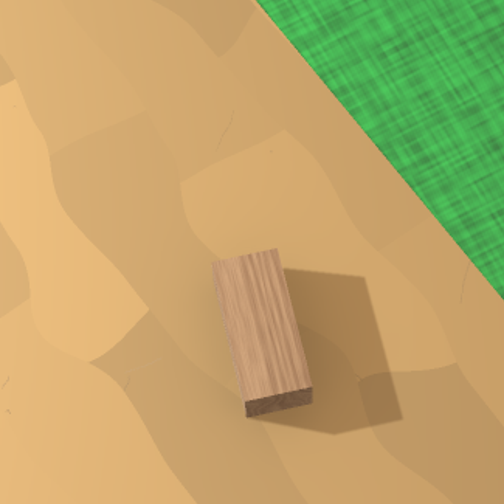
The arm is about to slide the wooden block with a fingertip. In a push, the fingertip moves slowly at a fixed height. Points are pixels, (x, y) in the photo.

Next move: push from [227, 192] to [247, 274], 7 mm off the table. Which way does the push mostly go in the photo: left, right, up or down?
down

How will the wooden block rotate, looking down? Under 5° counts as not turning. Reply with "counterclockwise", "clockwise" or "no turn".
no turn
